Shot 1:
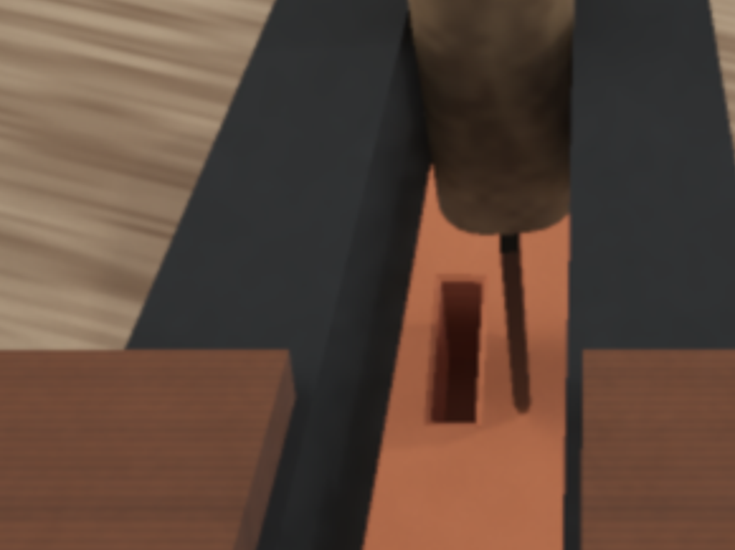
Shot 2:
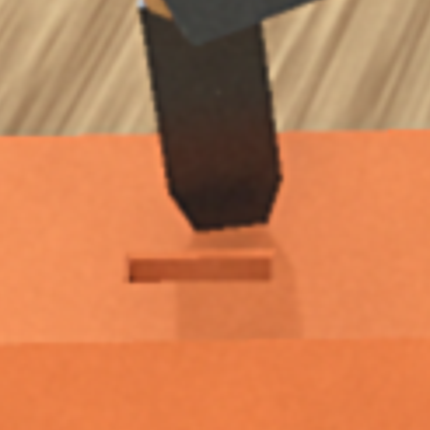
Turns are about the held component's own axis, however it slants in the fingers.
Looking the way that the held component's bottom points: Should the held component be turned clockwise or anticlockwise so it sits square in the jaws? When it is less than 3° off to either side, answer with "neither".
clockwise

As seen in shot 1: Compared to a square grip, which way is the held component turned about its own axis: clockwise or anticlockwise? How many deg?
anticlockwise, 5°
